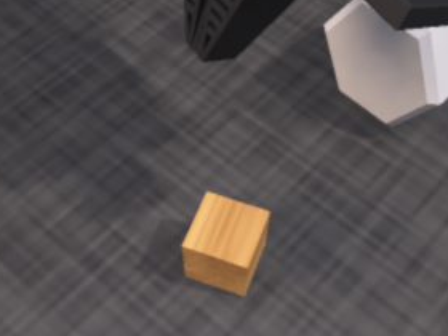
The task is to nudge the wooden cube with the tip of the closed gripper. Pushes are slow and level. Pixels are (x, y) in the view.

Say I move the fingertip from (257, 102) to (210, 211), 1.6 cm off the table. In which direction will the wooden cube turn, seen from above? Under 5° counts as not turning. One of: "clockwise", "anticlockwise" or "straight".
anticlockwise
